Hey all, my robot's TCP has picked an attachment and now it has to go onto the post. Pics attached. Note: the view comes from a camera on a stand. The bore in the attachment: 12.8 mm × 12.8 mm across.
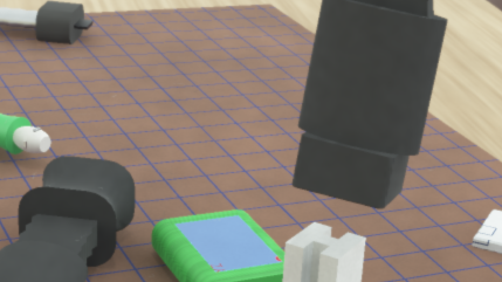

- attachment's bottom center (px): (347,189)
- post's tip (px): (326,240)
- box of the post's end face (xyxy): [285, 223, 365, 257]
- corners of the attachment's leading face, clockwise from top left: (289,186), (315,169), (402,191), (382,210)
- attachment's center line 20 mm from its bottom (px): (367,95)
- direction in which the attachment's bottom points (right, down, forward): [-0.20, 0.95, 0.24]
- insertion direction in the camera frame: [-0.09, 0.91, 0.40]
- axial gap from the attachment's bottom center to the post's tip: 12.5 mm
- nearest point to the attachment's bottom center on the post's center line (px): (330,185)
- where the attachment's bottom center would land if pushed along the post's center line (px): (342,243)

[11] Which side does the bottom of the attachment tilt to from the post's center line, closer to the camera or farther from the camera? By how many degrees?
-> 10° closer

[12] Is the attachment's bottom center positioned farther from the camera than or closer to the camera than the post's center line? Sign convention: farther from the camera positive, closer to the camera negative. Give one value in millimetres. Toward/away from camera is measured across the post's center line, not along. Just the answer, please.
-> -0.9

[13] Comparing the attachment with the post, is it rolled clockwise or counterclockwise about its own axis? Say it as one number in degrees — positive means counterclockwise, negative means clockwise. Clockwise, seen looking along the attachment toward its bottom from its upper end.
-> 12

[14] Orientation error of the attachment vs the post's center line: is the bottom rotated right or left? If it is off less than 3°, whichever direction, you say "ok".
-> left

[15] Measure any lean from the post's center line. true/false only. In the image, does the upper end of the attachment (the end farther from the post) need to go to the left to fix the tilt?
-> true

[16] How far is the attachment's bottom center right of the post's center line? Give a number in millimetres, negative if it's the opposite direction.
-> 3.6

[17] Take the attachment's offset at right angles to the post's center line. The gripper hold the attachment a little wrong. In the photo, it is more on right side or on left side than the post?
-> Right side
